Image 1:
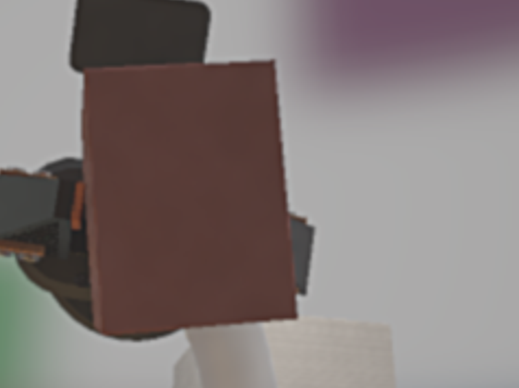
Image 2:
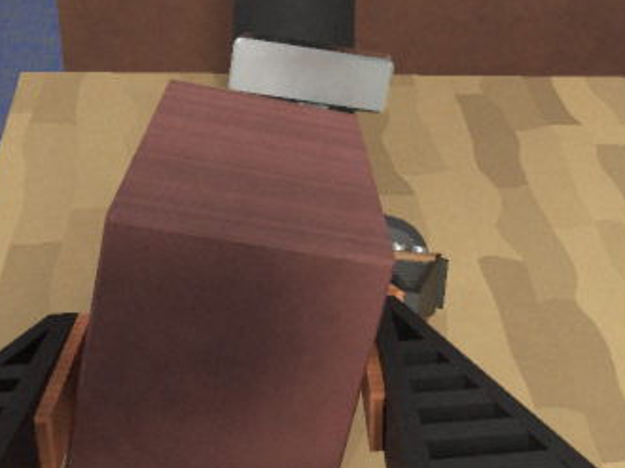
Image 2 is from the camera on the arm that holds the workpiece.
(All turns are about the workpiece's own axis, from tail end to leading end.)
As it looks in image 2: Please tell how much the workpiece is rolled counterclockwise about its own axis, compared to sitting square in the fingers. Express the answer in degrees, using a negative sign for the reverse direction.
-13
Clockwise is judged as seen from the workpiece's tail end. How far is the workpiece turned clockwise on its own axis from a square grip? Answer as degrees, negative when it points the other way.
13
